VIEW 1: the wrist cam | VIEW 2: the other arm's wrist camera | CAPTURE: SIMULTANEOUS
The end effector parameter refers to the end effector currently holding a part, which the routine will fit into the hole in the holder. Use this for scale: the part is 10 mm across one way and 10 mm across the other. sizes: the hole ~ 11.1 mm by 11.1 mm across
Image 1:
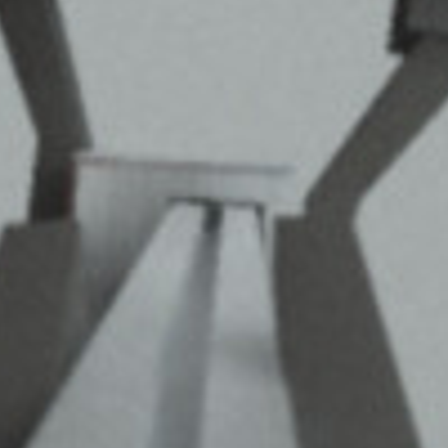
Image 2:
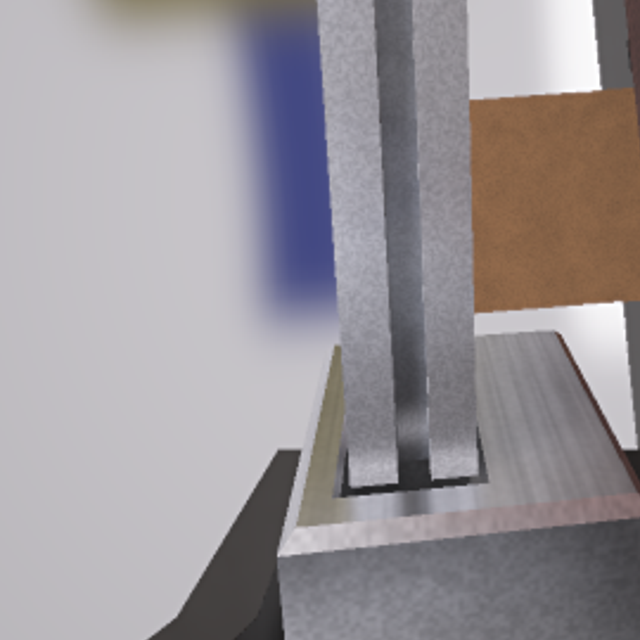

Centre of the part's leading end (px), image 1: (211, 249)
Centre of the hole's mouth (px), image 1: (213, 251)
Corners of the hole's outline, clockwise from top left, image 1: (171, 200), (261, 205), (257, 303), (165, 298)
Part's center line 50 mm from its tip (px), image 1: (201, 315)
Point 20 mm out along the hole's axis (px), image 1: (210, 272)
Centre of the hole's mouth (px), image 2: (410, 445)
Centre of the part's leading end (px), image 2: (413, 444)
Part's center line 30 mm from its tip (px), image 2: (397, 94)
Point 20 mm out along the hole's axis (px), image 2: (400, 222)
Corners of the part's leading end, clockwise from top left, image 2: (358, 418), (466, 409), (477, 475), (350, 487)
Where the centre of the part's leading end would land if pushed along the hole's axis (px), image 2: (413, 446)
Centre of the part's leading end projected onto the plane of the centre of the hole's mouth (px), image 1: (211, 249)
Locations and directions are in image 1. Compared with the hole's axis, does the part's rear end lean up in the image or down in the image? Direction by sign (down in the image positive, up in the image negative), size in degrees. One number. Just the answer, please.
0
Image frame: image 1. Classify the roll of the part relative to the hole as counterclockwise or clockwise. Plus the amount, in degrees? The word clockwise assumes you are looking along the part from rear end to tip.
0°
